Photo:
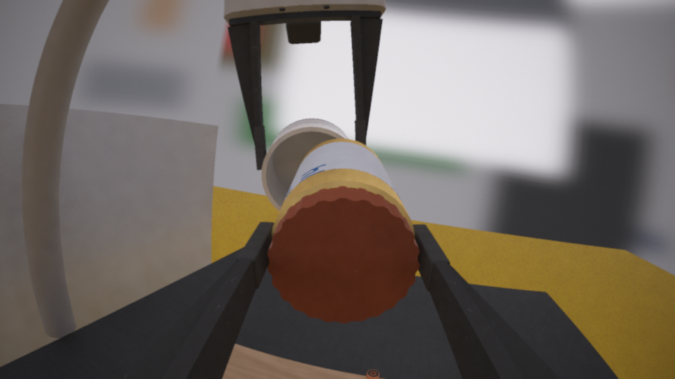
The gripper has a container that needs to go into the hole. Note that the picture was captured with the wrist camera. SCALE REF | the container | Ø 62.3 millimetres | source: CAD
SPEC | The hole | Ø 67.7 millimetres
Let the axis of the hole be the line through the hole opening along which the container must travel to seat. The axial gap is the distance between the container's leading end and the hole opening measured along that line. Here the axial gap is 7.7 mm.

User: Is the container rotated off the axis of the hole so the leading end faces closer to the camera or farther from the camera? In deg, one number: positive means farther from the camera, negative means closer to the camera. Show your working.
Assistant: Leading end at [341, 181]
50 mm back along its center line: [342, 209]
If it were straight, that would be at [349, 211]
The difference has a component of 2.7 px closer to the camera
At about 1.62 px/mm, that's 2.7 / 1.62 = 1.7 mm
Its back end leans asin(1.7 / 50) = 2° that way, so its leading end points farther from the camera
So: 2

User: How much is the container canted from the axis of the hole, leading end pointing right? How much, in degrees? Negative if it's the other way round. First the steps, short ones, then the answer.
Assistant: Leading end at [341, 181]
50 mm back along its center line: [342, 209]
If it were straight, that would be at [349, 211]
The difference has a component of 7.2 px left
At about 1.8 px/mm, that's 7.2 / 1.8 = 4.0 mm
Its back end leans asin(4.0 / 50) = 5° that way, so its leading end points right
So: 5
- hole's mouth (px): [311, 177]
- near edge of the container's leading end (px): [336, 141]
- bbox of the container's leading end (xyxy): [300, 141, 381, 217]
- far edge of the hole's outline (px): [318, 218]
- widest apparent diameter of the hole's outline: 92 px
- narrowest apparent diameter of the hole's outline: 86 px
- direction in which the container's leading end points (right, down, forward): [0.00, -0.34, 0.94]
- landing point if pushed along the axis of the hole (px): [340, 177]
